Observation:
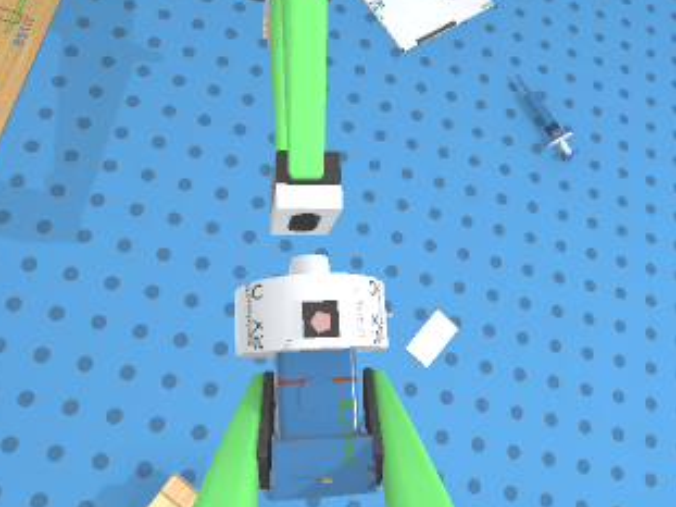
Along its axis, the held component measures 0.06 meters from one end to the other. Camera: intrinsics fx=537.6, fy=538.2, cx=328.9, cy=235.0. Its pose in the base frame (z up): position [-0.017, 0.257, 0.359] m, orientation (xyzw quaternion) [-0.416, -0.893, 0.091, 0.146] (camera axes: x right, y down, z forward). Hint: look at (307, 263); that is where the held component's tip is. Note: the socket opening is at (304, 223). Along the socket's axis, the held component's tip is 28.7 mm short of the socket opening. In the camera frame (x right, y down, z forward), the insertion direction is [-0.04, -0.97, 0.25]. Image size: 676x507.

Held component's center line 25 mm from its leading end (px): (311, 348)
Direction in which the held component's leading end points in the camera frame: [-0.05, -0.97, 0.25]
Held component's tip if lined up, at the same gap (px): (305, 292)
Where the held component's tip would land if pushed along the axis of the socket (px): (305, 173)
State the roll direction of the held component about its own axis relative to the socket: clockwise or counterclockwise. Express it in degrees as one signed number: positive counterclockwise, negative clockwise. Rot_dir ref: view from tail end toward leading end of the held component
2
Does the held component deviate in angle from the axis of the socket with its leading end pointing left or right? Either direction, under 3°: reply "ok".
ok
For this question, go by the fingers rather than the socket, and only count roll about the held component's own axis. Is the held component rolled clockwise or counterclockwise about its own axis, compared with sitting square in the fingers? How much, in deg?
6° clockwise
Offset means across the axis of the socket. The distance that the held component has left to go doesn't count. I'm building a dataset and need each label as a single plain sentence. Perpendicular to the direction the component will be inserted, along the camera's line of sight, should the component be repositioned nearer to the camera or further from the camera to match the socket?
It should be repositioned further from the camera.
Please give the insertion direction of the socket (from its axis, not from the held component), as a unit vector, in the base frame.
[-0.76, -0.65, 0.03]
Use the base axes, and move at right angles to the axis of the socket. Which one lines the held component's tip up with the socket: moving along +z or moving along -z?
-z
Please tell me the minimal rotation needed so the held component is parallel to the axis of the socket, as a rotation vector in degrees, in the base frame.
[0, 0, -1]
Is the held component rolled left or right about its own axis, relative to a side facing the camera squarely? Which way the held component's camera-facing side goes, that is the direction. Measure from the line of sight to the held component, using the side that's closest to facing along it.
Right
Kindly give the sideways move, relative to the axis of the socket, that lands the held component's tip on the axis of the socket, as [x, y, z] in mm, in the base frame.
[-6.1, 4.7, -55.3]
